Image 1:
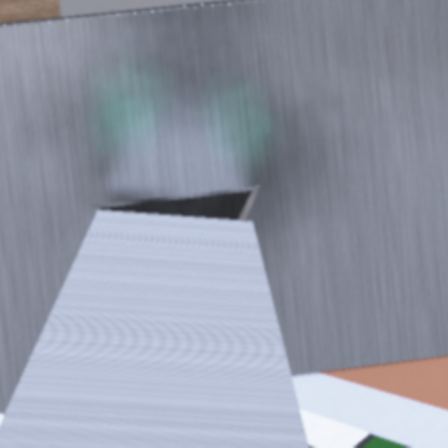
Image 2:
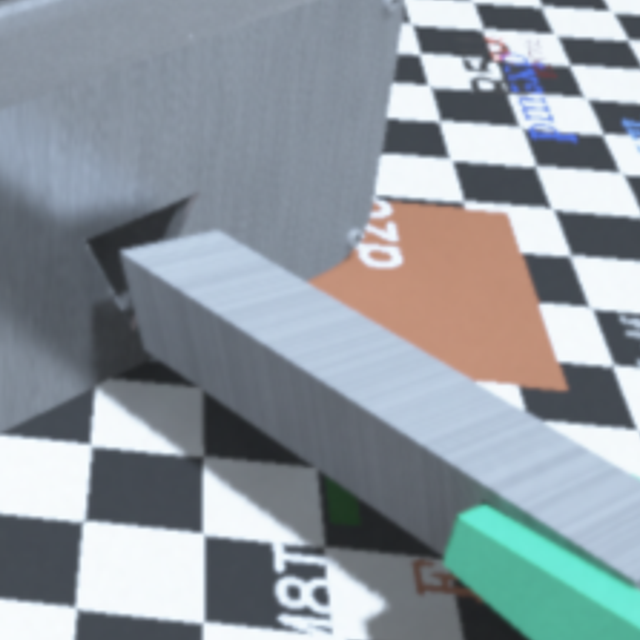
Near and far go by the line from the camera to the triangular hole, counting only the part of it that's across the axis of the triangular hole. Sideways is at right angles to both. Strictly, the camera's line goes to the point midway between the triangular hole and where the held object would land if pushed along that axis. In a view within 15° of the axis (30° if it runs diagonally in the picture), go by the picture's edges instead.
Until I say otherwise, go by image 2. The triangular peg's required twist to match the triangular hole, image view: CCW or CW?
CCW
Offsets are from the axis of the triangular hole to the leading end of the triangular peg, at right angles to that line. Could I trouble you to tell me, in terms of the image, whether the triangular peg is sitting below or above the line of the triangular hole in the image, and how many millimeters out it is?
Below, 1 mm
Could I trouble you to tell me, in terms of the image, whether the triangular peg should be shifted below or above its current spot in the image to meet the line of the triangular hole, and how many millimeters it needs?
Above, 1 mm
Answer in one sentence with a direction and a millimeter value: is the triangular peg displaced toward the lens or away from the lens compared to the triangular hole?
It is displaced 1 mm toward the lens.
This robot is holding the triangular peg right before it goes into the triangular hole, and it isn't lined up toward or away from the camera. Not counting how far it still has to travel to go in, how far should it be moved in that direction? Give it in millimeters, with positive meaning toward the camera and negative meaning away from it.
-1 mm
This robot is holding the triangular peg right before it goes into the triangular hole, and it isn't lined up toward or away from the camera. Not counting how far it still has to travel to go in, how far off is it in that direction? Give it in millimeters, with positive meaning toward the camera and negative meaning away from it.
+1 mm
